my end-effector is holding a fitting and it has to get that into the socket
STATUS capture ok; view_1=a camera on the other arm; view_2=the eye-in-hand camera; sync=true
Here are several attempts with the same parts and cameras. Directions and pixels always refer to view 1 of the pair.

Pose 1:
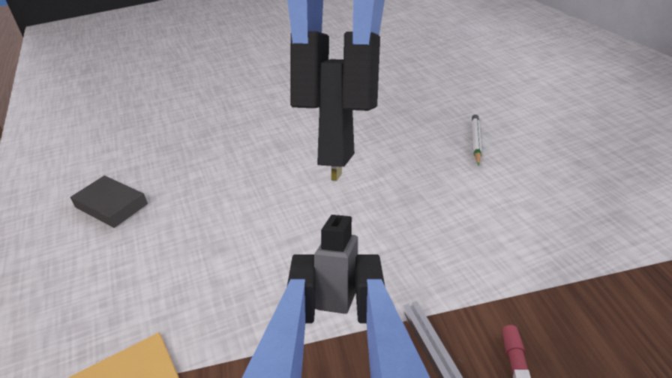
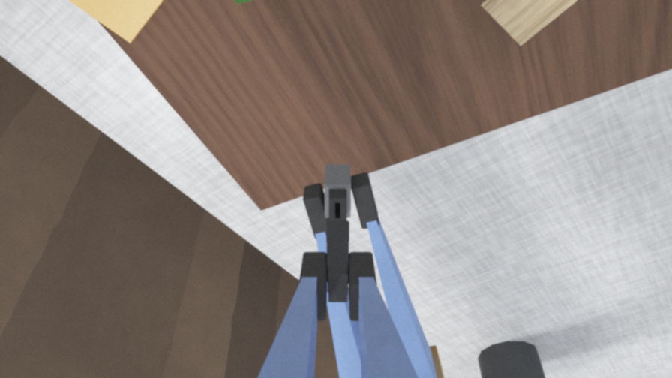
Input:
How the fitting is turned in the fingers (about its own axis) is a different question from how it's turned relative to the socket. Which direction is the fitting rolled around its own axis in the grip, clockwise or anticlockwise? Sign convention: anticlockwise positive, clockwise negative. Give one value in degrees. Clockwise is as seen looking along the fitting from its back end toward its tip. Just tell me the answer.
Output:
0

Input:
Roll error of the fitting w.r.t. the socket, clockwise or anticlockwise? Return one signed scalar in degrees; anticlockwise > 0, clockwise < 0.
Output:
0

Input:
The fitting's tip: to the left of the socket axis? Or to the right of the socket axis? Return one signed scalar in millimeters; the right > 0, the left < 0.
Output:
0

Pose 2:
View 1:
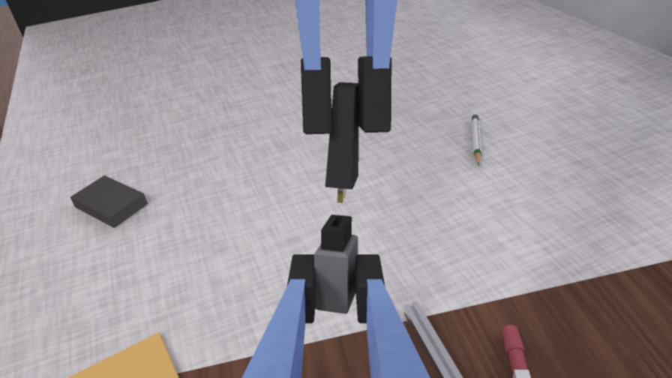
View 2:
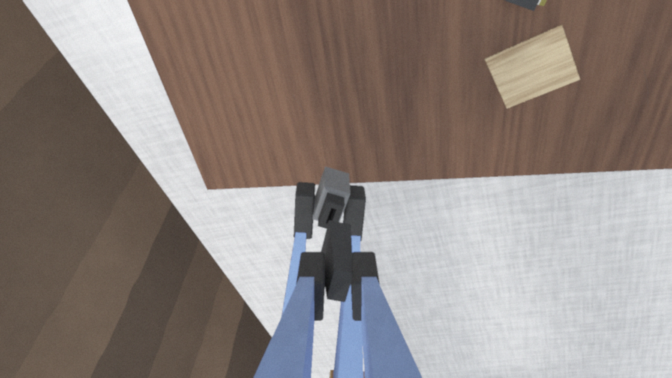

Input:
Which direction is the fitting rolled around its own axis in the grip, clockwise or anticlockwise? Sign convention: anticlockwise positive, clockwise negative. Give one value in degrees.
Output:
-13

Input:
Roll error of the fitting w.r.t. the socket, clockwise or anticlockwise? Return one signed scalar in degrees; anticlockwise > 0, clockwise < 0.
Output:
5

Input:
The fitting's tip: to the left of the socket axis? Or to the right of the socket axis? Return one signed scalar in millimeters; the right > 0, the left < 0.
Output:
1

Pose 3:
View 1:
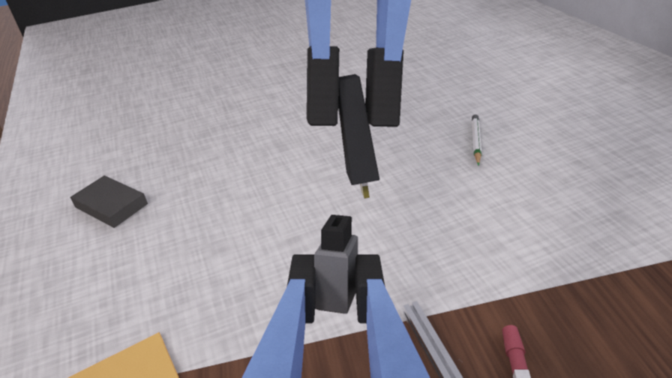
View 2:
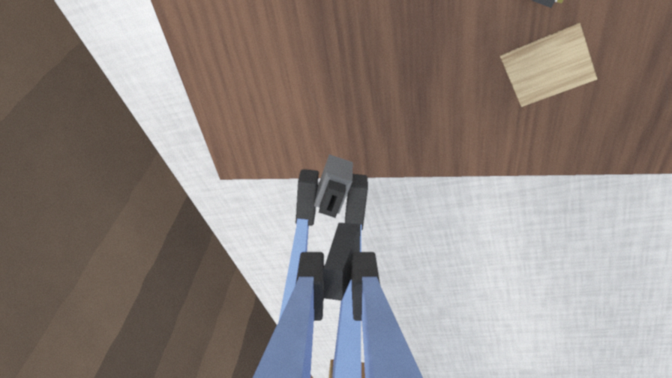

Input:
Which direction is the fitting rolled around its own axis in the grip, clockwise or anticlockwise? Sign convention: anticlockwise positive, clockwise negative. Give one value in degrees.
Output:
0

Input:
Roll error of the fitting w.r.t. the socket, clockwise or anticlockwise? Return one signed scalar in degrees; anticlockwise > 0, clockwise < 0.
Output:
19

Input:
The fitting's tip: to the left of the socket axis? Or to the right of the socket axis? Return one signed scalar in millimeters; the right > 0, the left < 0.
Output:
7

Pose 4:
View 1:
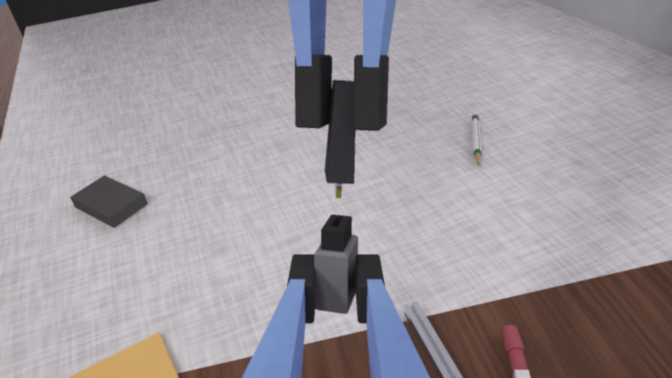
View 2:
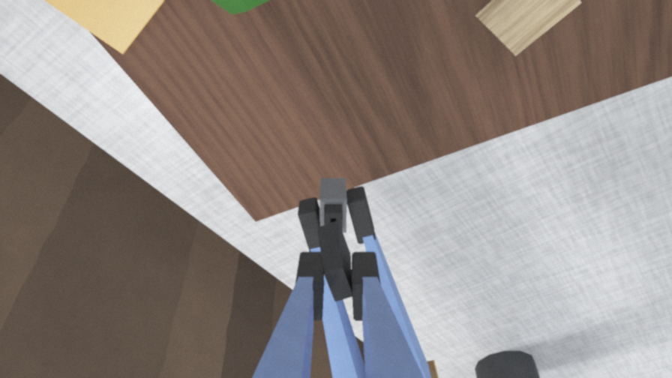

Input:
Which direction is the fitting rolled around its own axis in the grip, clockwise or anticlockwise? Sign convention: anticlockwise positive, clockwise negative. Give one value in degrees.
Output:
18

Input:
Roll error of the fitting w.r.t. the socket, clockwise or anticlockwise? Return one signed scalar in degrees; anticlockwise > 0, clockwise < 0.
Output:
18

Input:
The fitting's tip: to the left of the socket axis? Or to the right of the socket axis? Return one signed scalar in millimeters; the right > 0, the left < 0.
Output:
0
